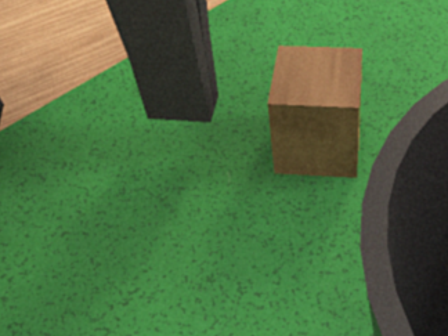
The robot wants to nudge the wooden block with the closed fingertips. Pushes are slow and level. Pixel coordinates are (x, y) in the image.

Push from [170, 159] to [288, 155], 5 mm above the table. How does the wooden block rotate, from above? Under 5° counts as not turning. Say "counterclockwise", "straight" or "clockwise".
counterclockwise
